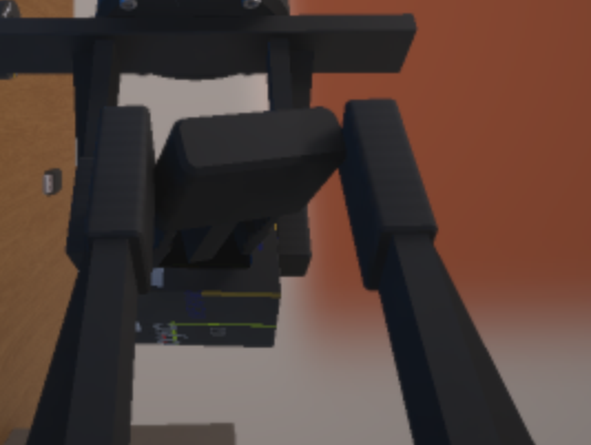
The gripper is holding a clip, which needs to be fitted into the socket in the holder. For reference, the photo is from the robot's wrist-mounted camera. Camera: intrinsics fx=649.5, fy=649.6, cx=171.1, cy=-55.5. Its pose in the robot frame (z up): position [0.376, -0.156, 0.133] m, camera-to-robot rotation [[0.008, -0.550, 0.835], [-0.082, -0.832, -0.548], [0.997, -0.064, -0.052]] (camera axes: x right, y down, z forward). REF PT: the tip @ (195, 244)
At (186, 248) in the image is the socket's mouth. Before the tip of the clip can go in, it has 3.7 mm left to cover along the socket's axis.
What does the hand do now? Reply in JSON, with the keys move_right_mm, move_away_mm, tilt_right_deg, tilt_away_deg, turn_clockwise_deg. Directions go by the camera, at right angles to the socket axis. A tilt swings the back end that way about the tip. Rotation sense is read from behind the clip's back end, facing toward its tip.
{"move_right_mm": -1.9, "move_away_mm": 1.0, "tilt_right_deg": -17, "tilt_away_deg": 2, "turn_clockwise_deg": 15}
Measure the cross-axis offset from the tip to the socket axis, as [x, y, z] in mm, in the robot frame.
[0.8, 0.2, -1.9]
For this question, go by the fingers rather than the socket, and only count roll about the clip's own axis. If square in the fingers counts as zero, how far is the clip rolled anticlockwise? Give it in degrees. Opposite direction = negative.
14
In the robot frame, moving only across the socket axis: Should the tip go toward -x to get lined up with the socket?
No
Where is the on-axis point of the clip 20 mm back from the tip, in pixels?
(222, 203)
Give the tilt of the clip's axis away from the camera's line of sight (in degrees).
26
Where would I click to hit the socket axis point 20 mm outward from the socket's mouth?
(181, 206)
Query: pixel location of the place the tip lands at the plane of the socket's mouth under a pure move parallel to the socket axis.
(196, 251)
